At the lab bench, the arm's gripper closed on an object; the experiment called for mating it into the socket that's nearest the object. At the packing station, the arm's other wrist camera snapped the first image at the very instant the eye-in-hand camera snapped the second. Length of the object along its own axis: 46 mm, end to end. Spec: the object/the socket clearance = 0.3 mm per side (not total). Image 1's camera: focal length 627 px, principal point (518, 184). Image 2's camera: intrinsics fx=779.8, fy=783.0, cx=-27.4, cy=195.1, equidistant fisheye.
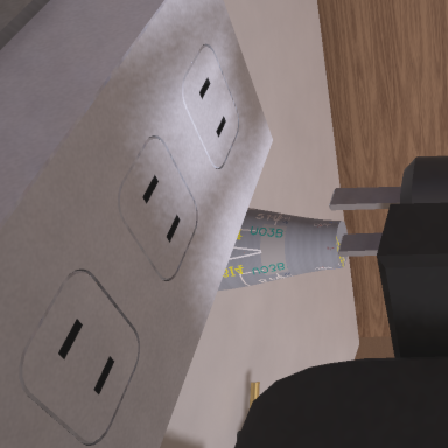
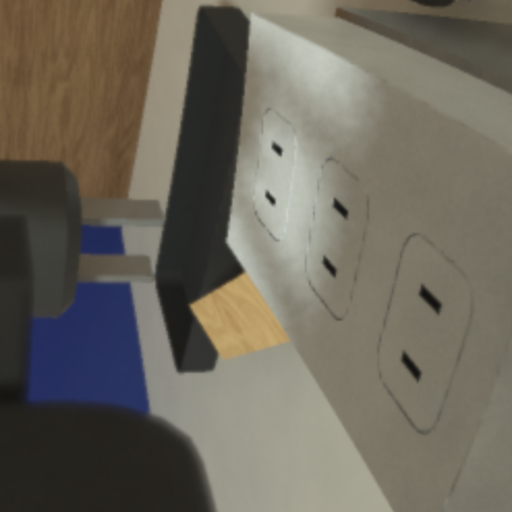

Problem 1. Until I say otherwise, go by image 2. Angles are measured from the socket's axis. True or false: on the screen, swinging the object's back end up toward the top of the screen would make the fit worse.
True

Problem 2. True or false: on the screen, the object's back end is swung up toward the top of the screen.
True

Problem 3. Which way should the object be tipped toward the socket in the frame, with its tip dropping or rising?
rising

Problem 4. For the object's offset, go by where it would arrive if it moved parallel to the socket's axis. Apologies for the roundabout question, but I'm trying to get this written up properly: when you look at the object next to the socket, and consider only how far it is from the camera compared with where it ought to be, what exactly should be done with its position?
Move it farther from the camera

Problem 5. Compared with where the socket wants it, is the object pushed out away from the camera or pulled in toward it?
Pulled in

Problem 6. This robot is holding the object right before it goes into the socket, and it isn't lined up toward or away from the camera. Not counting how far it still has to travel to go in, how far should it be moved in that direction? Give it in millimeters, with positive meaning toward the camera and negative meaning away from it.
-4.2 mm
